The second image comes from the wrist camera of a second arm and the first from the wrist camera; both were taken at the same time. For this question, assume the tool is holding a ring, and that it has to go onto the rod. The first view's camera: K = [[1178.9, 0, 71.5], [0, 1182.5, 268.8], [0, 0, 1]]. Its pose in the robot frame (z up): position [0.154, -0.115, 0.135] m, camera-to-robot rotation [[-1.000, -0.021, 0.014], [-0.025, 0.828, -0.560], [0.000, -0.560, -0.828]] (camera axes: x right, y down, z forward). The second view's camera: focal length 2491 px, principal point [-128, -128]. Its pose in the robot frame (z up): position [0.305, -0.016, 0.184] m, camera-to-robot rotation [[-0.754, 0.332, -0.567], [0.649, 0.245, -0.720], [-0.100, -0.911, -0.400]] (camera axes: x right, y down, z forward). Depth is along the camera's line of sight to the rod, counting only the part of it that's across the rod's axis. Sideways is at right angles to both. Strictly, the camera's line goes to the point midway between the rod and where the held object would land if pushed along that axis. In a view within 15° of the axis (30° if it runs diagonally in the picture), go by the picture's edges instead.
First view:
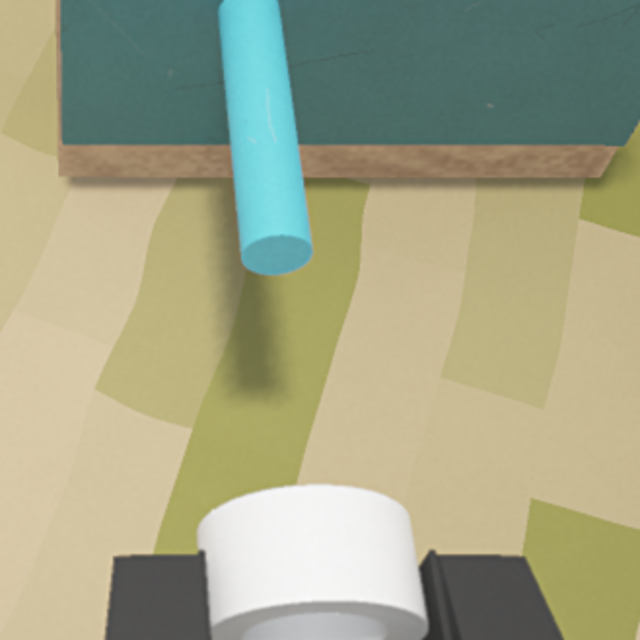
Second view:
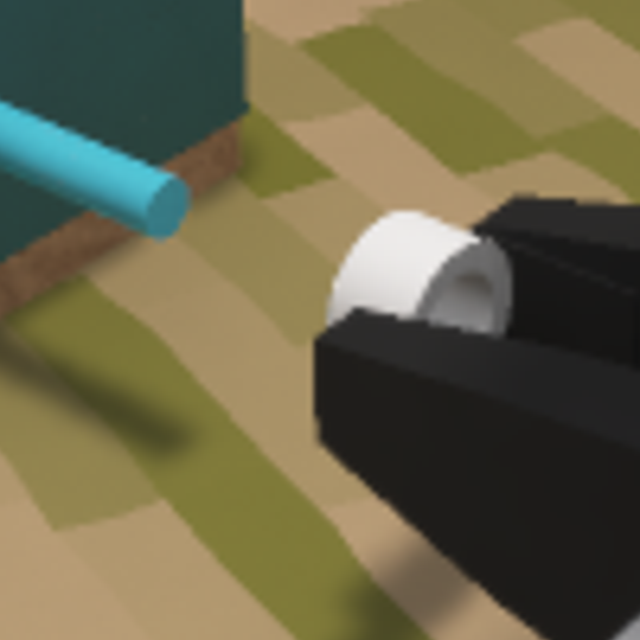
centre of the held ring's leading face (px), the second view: [380, 294]
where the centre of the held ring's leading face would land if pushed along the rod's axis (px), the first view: [269, 243]
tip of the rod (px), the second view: [167, 209]
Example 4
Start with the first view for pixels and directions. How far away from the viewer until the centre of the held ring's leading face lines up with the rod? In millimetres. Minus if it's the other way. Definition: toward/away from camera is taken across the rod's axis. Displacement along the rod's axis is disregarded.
2.2
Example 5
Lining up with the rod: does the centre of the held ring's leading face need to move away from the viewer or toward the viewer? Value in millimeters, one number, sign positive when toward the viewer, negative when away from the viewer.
-2.2
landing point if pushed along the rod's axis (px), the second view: [160, 197]
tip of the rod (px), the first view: [277, 255]
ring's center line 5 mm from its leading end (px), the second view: [421, 311]
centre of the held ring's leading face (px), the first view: [301, 526]
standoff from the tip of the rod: 30.1 mm
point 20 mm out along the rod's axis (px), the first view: [297, 432]
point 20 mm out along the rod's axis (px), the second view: [309, 272]
